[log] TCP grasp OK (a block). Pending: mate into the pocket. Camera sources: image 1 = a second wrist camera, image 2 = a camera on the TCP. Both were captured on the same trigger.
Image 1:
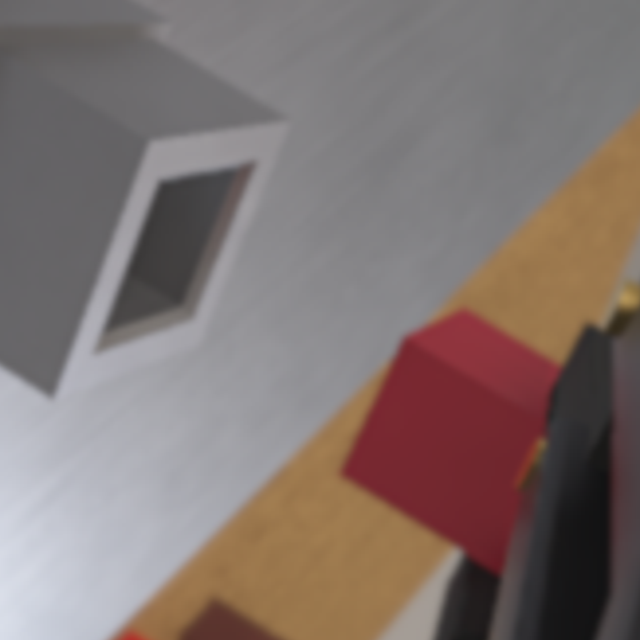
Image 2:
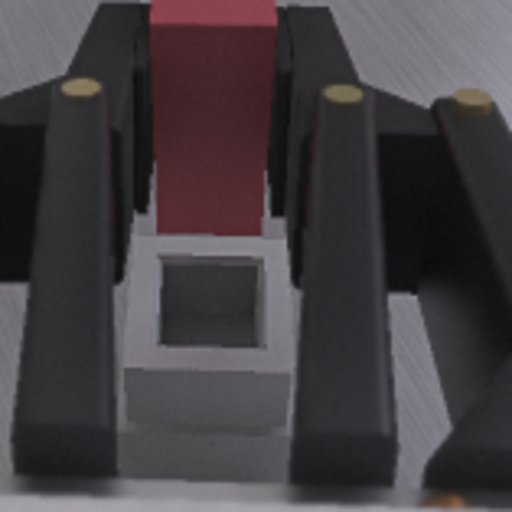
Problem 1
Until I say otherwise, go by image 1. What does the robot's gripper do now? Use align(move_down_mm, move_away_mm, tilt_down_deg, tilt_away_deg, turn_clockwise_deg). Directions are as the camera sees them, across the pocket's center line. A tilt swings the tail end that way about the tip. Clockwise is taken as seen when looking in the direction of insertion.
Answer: align(0.4, -0.2, 0, 0, 0)
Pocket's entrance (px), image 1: [177, 254]
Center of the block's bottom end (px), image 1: [402, 388]
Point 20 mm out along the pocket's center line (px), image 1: [332, 350]
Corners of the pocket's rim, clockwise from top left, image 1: [161, 187], [249, 170], [191, 312], [102, 343]
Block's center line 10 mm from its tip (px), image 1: [481, 437]
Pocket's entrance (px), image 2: [209, 300]
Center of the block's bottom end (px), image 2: [210, 196]
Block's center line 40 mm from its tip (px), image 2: [213, 7]
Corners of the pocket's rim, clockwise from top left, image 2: [161, 259], [258, 262], [259, 344], [156, 341]
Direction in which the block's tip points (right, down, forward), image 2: [0.01, 0.71, 0.70]
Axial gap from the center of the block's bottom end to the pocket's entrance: 28.6 mm
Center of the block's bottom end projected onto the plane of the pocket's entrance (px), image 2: [207, 298]
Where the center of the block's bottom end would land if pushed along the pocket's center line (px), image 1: [180, 252]
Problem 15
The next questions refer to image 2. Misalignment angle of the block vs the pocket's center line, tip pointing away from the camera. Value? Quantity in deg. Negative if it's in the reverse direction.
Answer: 0
